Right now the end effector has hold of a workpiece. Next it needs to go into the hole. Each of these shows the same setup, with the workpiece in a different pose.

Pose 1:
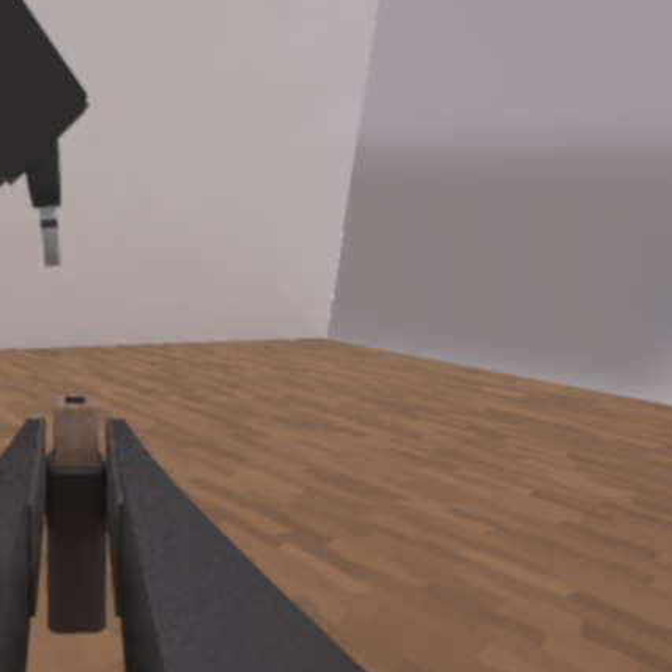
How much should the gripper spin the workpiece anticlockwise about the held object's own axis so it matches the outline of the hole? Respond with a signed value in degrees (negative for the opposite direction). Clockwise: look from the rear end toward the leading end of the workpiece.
+2

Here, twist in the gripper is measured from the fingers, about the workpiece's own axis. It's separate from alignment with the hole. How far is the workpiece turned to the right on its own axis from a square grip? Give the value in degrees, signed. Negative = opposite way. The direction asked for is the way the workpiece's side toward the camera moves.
-14

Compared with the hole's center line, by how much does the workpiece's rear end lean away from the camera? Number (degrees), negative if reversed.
-4

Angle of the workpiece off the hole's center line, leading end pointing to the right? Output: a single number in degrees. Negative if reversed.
+5

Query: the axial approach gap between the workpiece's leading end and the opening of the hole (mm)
23.6 mm

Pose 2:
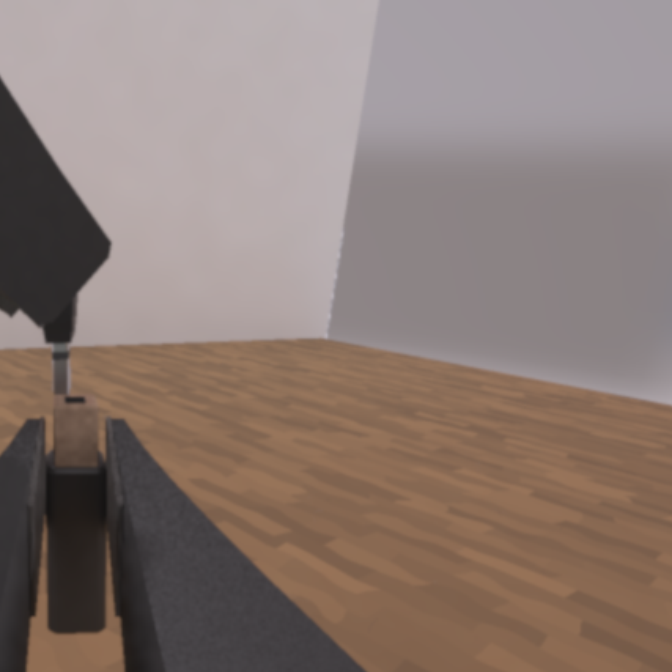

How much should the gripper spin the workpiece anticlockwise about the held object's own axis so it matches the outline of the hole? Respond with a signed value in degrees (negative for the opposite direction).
+5

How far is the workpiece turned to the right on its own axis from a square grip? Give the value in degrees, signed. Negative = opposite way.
-27

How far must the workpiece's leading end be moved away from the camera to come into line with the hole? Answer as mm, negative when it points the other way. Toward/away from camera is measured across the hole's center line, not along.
-0.2

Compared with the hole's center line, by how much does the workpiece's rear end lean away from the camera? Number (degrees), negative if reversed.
-3

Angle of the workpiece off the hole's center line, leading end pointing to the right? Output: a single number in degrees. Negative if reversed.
+1

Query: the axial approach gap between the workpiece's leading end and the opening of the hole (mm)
1.4 mm

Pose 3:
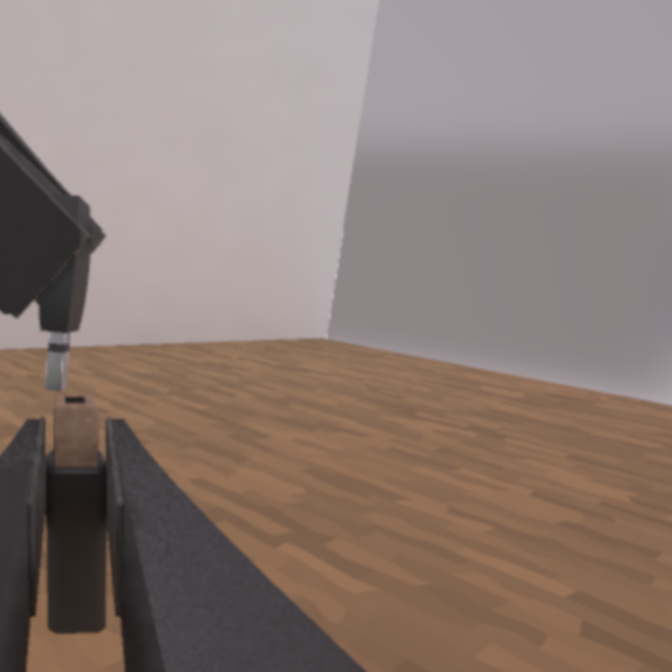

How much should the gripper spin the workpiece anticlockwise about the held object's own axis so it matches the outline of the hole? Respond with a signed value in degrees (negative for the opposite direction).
+12

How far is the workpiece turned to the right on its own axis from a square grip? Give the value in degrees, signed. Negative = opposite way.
+1

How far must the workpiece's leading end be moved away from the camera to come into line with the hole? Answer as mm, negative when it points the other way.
+5.7

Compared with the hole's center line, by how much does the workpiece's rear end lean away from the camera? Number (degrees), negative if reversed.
+3

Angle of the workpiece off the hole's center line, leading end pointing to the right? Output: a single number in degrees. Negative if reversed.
-5

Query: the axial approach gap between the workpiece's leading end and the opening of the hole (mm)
3.2 mm

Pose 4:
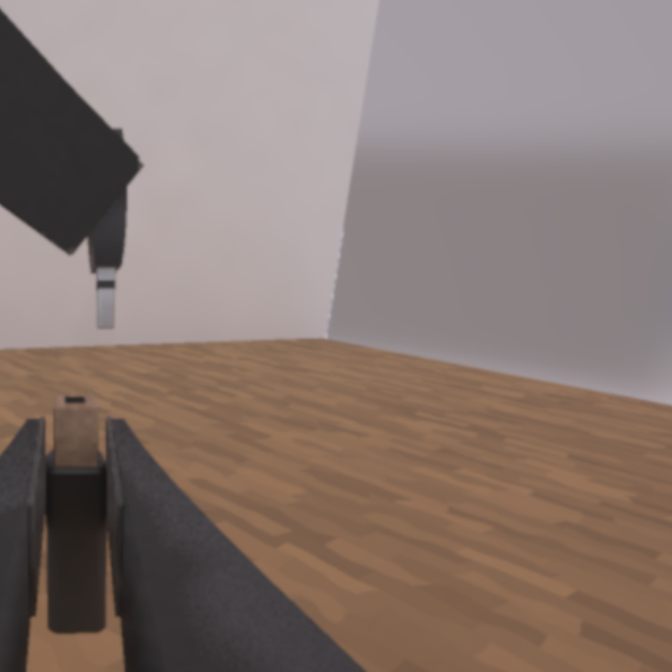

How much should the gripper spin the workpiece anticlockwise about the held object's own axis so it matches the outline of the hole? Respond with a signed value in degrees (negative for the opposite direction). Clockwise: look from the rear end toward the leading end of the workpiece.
0

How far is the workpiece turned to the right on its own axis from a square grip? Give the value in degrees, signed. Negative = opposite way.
0

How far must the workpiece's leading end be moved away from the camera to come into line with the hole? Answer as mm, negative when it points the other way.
+5.0

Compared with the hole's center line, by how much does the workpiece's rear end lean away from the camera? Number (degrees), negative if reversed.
+7

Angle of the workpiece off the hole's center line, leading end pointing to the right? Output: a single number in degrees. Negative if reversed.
0

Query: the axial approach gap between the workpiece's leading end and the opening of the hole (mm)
13.2 mm

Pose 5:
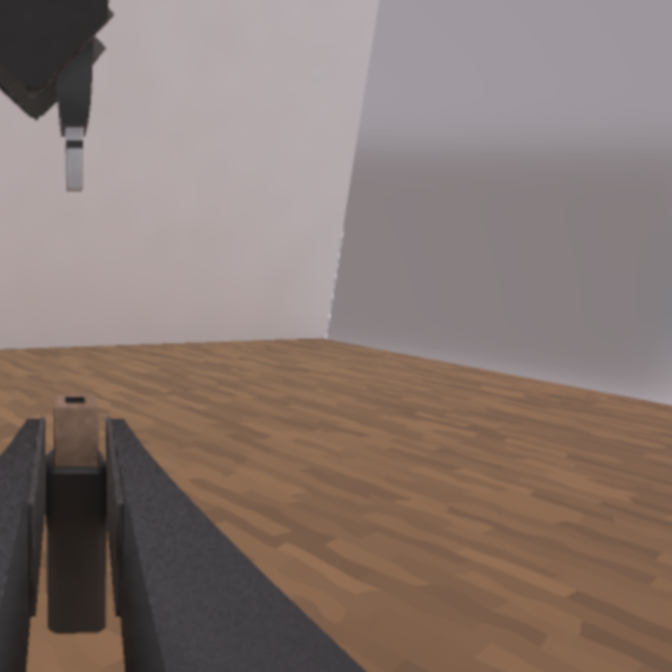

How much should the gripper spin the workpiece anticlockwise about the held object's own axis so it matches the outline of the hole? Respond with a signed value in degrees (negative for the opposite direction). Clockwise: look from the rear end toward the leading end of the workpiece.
0

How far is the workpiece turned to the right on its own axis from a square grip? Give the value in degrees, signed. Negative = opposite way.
0

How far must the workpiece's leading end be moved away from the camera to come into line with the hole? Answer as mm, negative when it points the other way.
0.0

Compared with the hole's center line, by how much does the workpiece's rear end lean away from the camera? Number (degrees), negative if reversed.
0

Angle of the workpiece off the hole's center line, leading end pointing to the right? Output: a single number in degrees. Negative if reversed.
0

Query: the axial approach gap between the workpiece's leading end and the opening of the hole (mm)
35.9 mm

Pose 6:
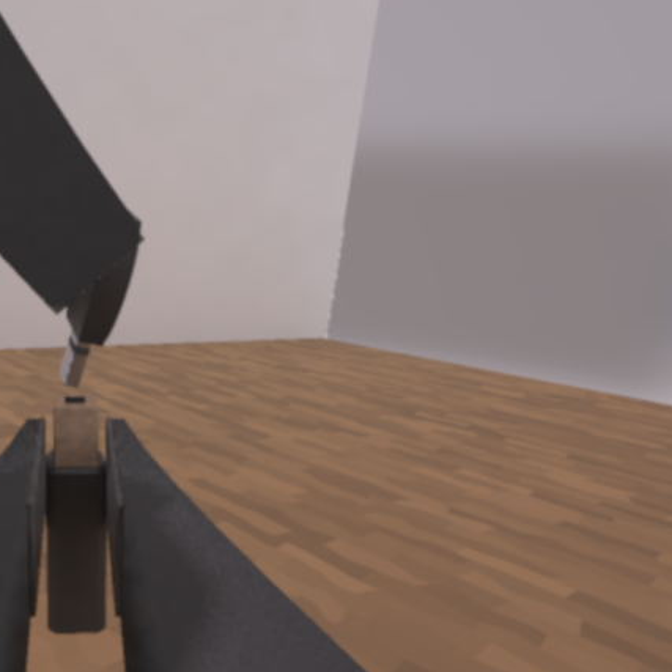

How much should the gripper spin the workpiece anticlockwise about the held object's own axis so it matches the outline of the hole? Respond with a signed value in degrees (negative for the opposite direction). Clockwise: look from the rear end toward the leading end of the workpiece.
-11

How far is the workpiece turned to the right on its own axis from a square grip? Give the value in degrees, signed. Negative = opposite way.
+15

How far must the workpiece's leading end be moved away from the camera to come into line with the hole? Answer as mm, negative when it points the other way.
-0.6

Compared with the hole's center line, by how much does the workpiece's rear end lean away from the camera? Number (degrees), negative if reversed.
-15

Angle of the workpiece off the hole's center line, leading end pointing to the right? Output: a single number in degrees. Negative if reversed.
-16

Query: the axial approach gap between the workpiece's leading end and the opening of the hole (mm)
3.4 mm

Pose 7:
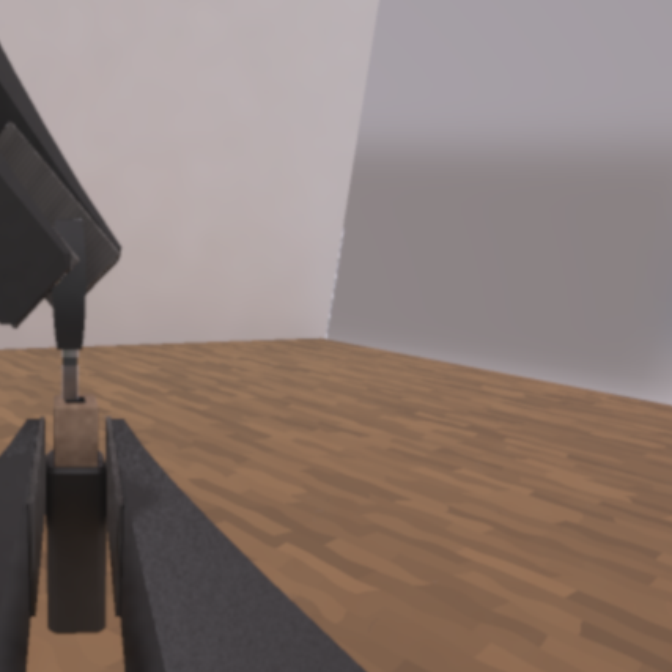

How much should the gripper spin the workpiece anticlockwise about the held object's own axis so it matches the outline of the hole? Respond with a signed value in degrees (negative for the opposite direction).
+2

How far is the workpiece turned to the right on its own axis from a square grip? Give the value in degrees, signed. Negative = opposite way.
+29

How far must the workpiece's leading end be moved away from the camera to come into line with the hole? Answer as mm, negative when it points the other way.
-1.5

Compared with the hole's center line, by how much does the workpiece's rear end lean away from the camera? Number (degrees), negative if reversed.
-4

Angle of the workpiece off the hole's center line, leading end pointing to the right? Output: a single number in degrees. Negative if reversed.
0

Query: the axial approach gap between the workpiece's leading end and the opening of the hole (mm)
0.3 mm
